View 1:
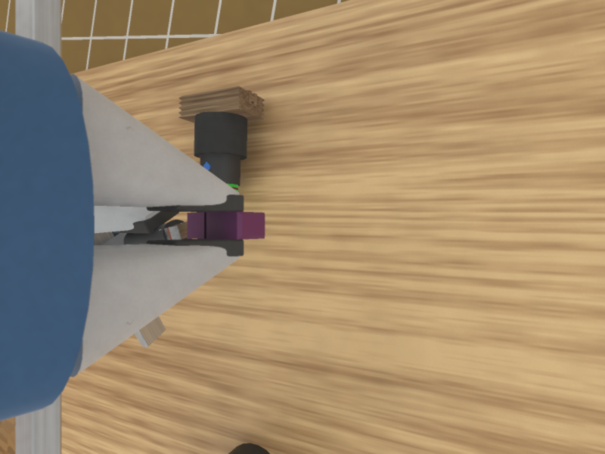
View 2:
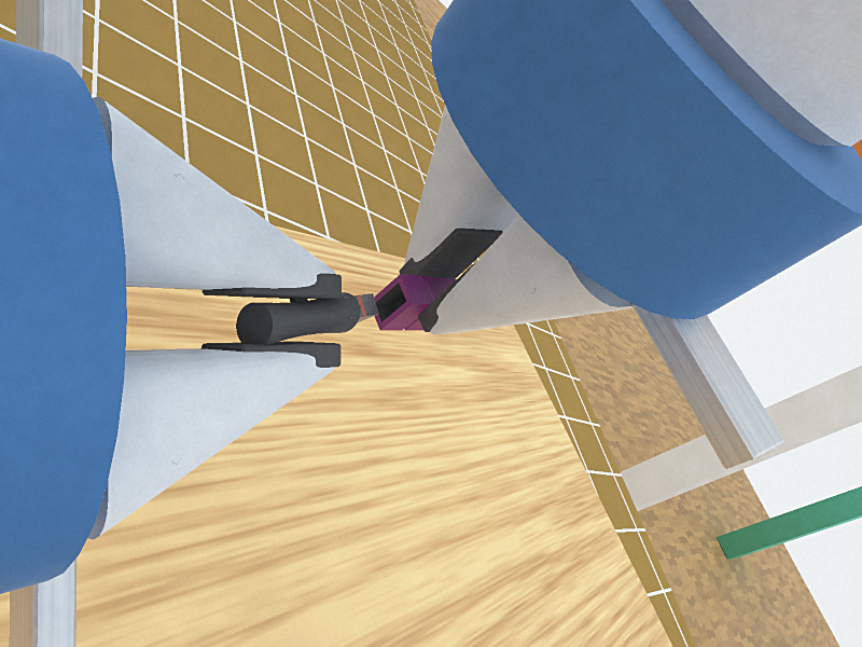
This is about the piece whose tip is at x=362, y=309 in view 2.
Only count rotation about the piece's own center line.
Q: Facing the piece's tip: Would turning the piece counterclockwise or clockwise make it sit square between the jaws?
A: Counterclockwise
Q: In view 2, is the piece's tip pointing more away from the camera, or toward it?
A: Away
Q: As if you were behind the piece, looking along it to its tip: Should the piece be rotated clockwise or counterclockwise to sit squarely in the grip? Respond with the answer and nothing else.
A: Clockwise
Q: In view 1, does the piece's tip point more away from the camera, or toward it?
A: Toward
